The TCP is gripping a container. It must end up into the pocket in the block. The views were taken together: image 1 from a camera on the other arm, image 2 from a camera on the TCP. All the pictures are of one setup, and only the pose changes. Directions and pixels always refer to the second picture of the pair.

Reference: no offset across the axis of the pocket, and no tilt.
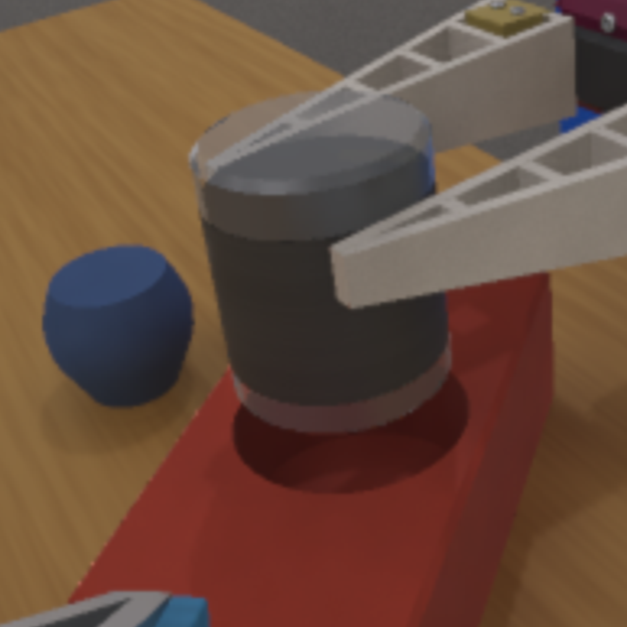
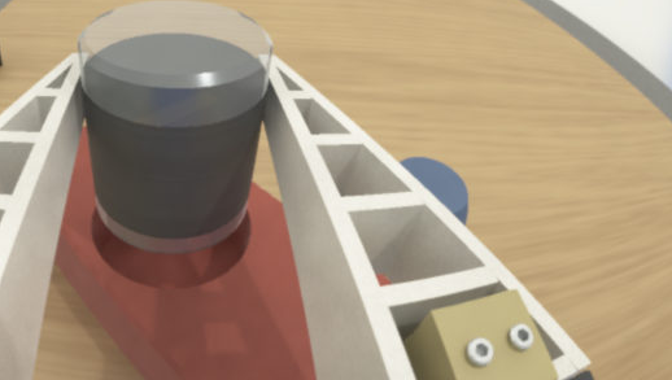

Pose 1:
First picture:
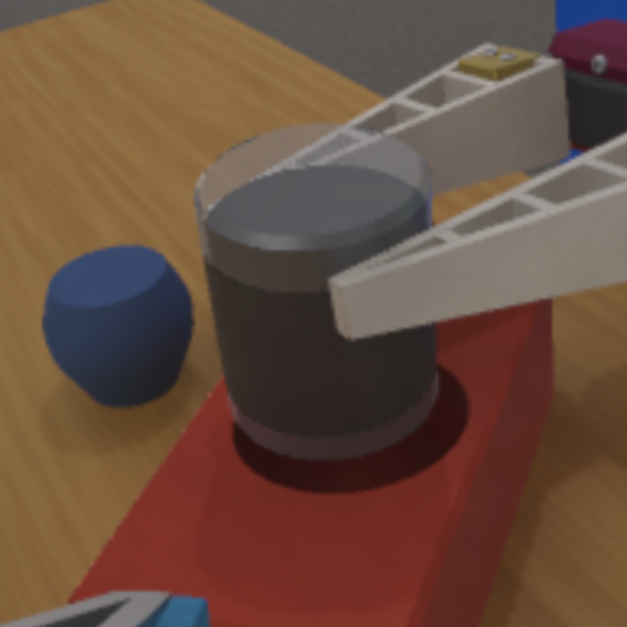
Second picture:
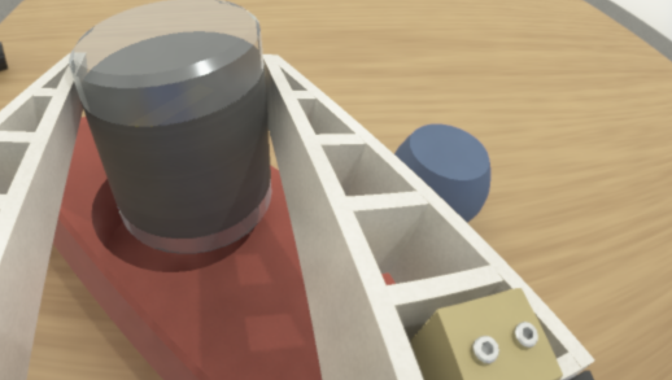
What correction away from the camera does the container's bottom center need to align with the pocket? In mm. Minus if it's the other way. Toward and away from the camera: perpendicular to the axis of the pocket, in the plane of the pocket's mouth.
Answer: 0.4
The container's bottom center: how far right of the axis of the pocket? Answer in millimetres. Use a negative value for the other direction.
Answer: 7.0

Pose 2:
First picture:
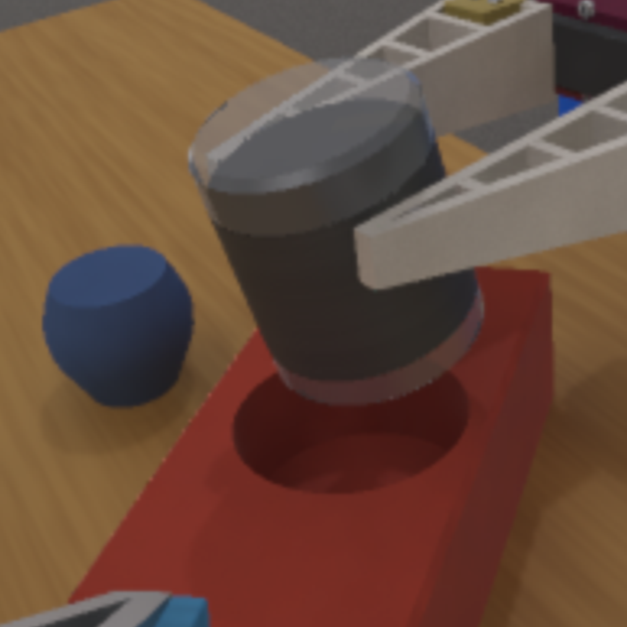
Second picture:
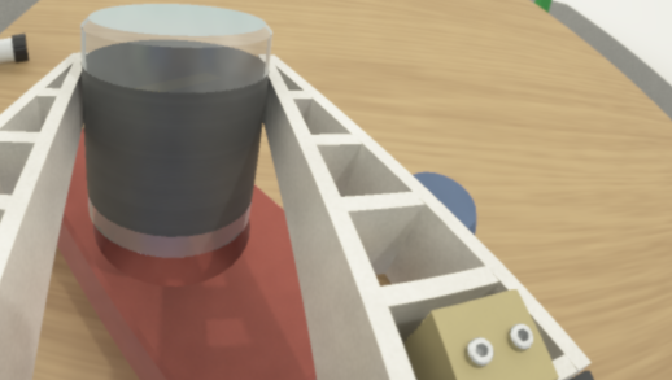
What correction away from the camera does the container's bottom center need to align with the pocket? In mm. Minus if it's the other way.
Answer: 10.8
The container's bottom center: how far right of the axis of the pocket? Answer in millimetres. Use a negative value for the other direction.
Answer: -1.0

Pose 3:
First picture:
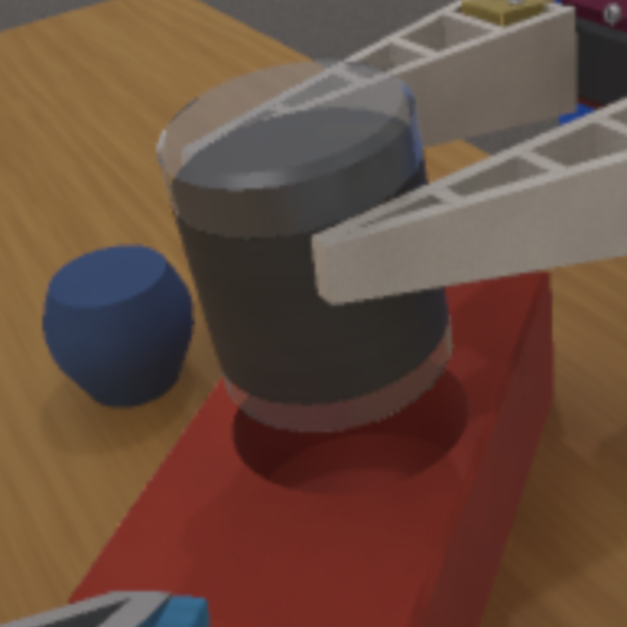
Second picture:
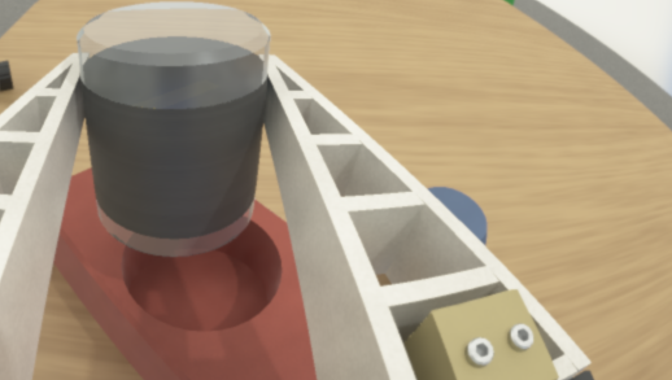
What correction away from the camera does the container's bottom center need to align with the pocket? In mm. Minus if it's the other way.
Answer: -4.8
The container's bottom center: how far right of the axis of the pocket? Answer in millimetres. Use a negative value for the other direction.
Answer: -10.3

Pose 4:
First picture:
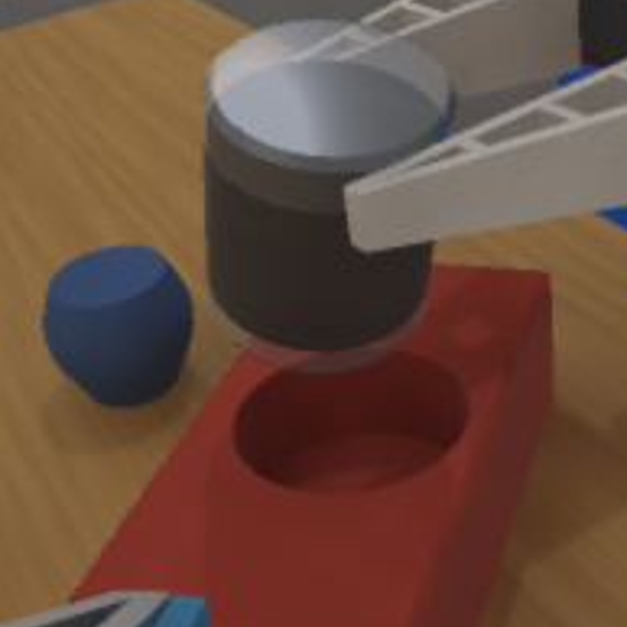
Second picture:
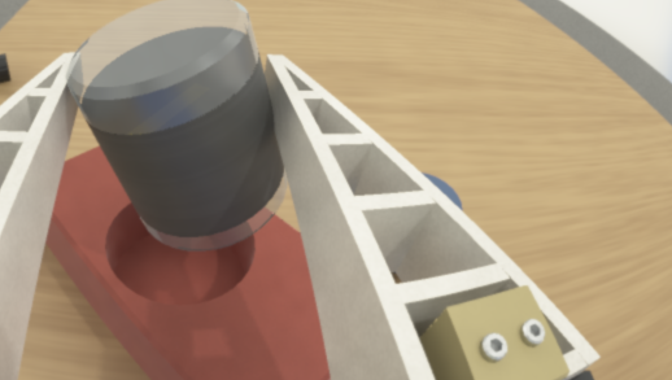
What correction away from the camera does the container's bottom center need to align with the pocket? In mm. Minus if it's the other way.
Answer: 0.5
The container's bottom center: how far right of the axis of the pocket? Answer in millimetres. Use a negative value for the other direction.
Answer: 10.5

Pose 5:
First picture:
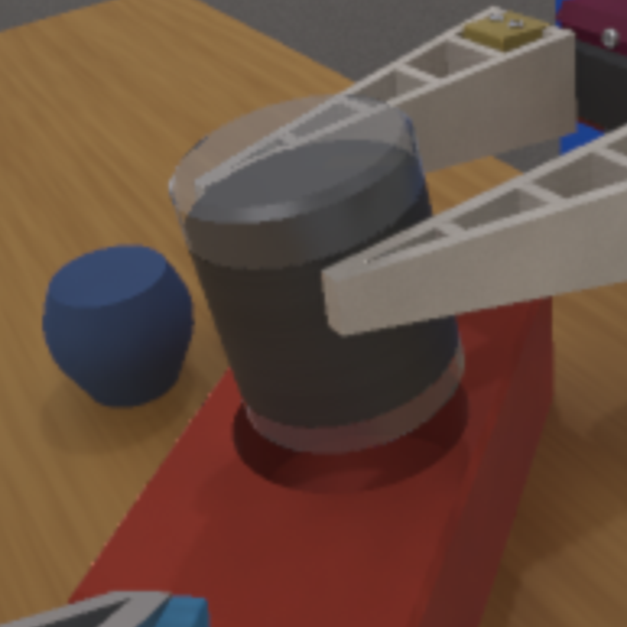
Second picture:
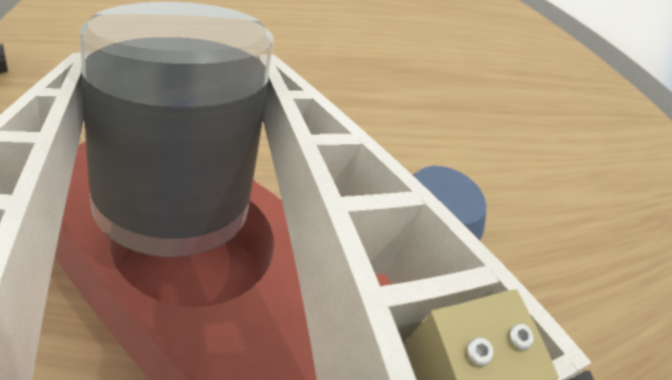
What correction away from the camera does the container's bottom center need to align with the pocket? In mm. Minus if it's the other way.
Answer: -1.1
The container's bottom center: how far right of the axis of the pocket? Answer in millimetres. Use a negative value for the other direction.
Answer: -8.0
